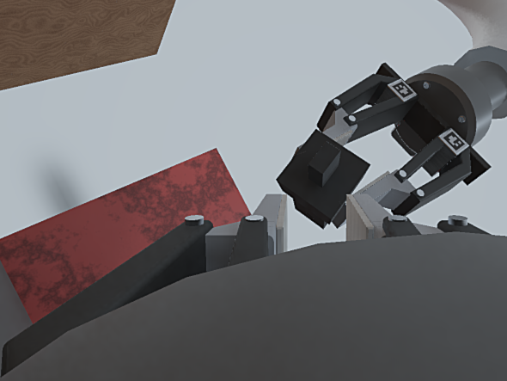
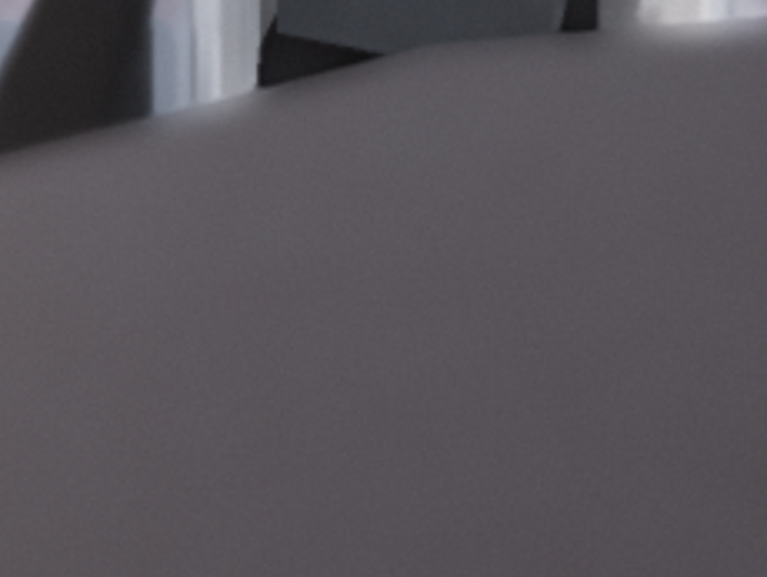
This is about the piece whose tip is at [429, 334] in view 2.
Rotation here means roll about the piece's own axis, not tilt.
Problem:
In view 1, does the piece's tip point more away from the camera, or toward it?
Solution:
Toward

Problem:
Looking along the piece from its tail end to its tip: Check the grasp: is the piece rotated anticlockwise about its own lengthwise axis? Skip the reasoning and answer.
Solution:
No

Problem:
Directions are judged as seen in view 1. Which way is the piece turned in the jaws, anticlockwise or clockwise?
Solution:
Anticlockwise

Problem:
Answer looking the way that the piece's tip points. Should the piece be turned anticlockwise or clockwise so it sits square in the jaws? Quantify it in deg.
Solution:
Anticlockwise, 16°

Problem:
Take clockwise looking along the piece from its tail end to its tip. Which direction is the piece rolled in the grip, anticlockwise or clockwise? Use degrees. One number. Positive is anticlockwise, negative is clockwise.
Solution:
-16
